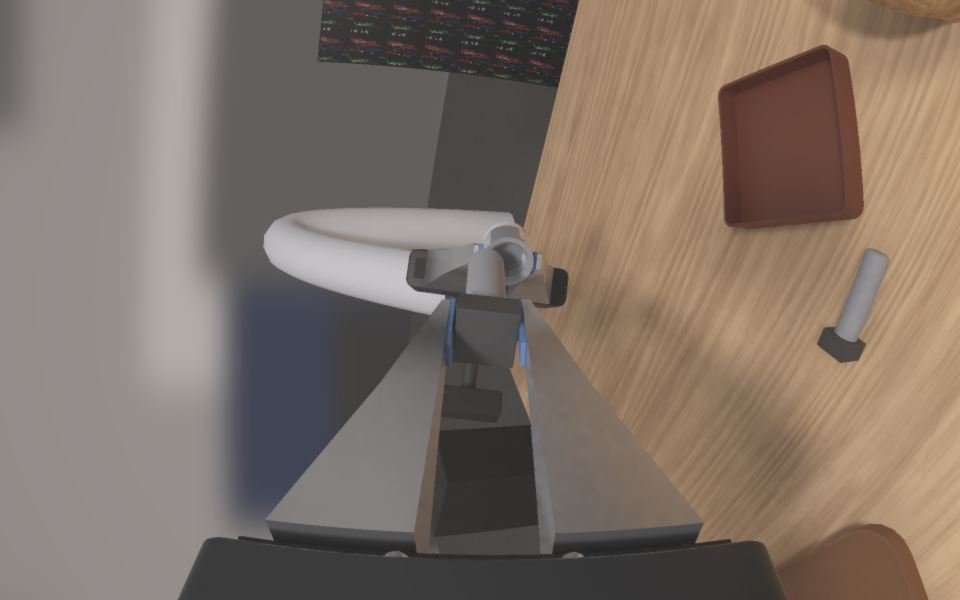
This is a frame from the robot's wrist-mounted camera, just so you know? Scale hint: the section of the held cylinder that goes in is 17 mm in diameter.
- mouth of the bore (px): (507, 261)
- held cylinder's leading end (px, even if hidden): (486, 263)
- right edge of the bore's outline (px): (525, 261)
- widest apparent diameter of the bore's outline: 36 px
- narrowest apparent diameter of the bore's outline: 33 px
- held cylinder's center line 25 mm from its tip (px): (486, 285)
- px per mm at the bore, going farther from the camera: 1.9
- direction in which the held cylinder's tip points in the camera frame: [0.01, -0.45, 0.89]
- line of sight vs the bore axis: 23 degrees
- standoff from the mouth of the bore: 0.18 cm
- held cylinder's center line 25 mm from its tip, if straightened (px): (486, 285)
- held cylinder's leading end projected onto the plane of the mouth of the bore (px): (486, 262)
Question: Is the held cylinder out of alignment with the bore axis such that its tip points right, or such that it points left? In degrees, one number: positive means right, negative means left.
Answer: 0
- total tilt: 0 degrees
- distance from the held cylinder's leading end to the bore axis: 1.05 cm
